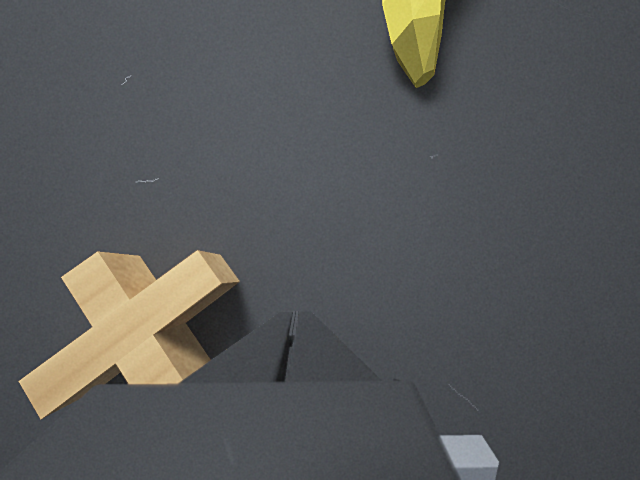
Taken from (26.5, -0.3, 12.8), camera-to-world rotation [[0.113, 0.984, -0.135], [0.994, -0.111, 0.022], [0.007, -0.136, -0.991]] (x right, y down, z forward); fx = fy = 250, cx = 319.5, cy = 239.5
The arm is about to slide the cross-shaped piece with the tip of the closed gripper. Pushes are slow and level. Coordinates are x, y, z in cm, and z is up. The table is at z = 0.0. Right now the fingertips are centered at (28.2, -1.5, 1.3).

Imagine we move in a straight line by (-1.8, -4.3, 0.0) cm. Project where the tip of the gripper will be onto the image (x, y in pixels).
(197, 287)

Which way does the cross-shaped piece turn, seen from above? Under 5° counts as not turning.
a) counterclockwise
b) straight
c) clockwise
a
